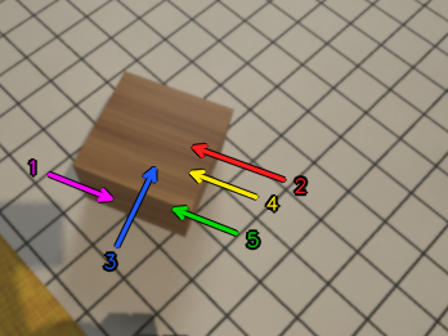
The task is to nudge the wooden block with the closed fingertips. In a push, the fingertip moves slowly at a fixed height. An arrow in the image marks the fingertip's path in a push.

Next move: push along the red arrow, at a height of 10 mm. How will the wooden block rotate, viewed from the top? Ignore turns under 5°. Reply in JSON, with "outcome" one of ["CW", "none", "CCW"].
{"outcome": "CCW"}
